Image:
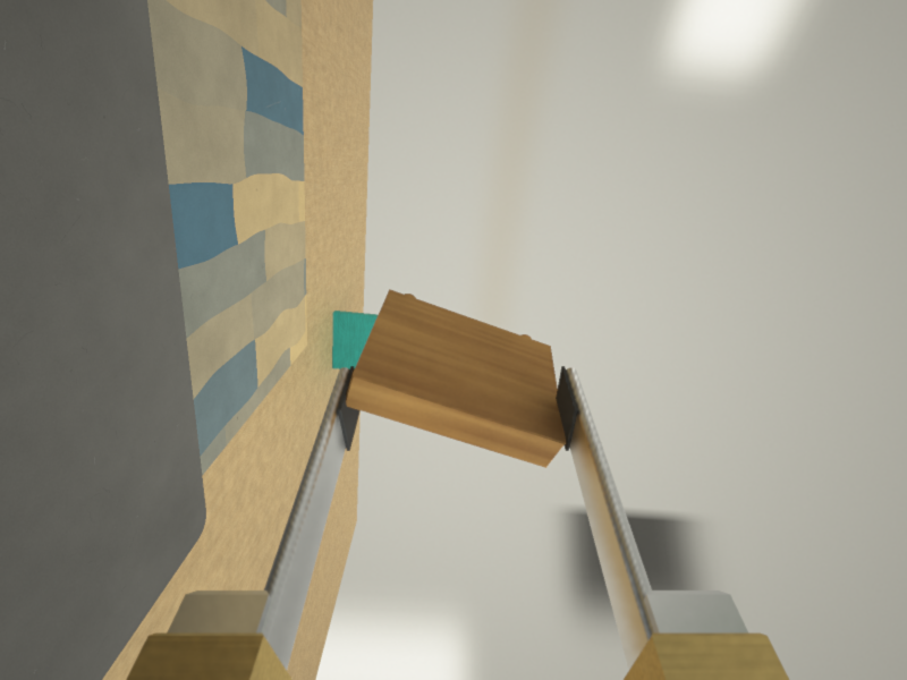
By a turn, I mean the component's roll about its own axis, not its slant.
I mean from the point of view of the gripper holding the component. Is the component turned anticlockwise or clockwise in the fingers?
Clockwise

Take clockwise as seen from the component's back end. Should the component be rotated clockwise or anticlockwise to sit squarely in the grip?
Anticlockwise

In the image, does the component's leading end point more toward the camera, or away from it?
Away

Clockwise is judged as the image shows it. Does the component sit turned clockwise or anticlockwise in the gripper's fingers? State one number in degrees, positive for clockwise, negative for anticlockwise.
20

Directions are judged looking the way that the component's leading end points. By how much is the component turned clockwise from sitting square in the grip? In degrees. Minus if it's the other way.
20
